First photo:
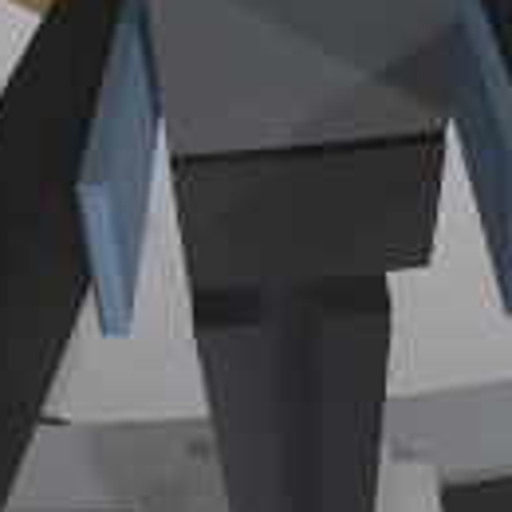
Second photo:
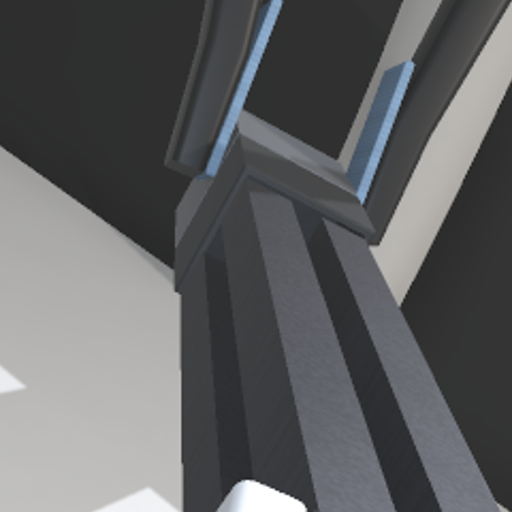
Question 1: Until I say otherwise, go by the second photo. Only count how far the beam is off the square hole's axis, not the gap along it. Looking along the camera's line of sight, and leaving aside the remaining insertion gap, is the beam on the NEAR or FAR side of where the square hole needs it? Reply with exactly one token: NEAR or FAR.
NEAR

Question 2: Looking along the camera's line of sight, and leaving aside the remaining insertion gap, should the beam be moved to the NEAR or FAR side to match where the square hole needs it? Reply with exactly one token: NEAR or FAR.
FAR
